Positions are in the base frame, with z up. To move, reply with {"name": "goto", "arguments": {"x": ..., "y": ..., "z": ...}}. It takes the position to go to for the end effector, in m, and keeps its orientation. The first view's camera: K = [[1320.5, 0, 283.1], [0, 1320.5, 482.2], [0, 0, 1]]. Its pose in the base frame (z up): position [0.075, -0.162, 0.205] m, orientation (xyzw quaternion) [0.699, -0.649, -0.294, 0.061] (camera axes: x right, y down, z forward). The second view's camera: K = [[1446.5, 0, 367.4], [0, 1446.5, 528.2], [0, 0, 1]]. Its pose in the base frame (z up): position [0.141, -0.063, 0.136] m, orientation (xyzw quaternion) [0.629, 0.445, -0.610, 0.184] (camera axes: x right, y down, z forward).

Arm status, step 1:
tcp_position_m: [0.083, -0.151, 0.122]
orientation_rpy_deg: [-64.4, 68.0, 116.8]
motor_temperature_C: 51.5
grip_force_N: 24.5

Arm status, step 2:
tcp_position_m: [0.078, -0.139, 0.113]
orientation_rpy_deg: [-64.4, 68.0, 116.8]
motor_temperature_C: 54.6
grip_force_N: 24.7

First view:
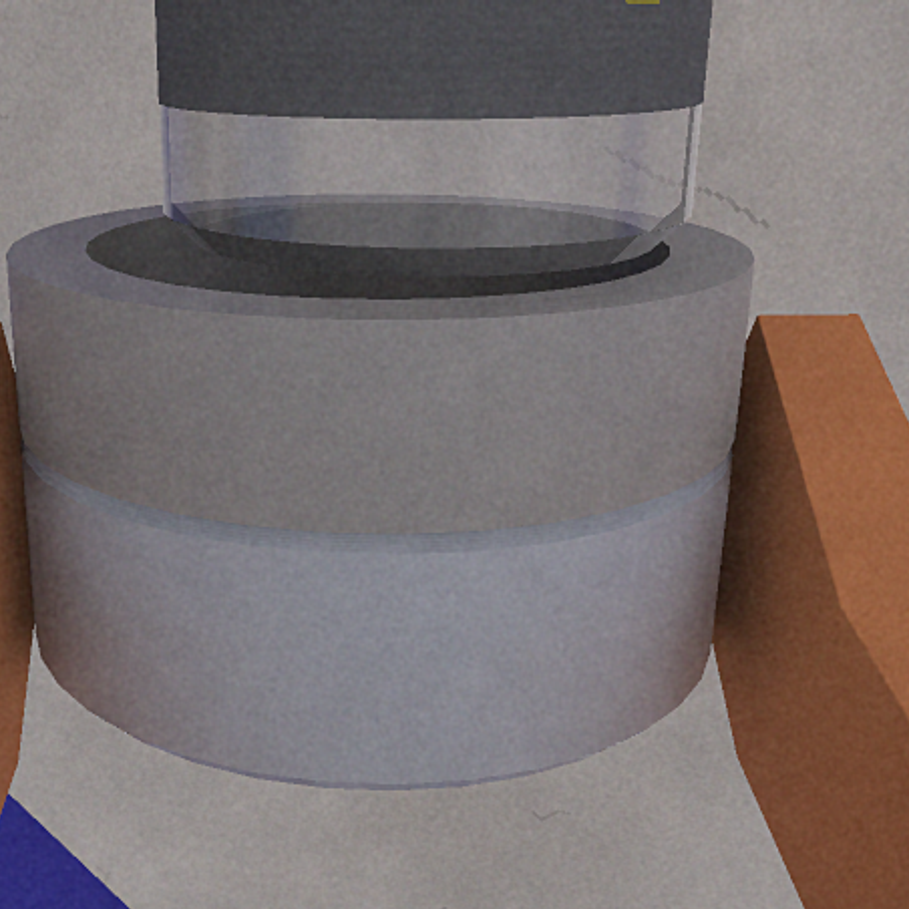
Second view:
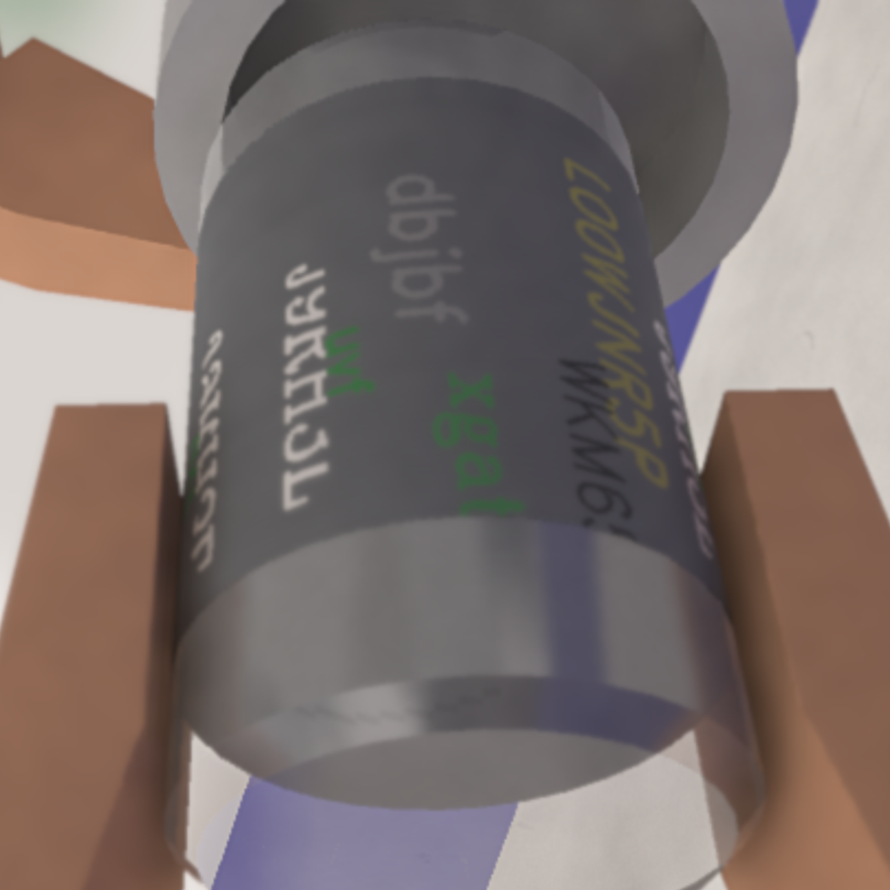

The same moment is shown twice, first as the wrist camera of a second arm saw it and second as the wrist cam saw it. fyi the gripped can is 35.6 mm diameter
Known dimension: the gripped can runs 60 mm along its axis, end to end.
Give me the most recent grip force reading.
24.7 N

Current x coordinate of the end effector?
0.078

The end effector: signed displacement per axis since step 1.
[-0.005, 0.012, -0.009]

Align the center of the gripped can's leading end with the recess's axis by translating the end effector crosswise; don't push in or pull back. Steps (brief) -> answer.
Now at [0.078, -0.139, 0.113]
Move by [-0.001, 0.004, -0.003]
x: 0.078 - 0.001 = 0.077
y: -0.139 + 0.004 = -0.135
z: 0.113 - 0.003 = 0.110
Answer: {"name": "goto", "arguments": {"x": 0.077, "y": -0.135, "z": 0.110}}
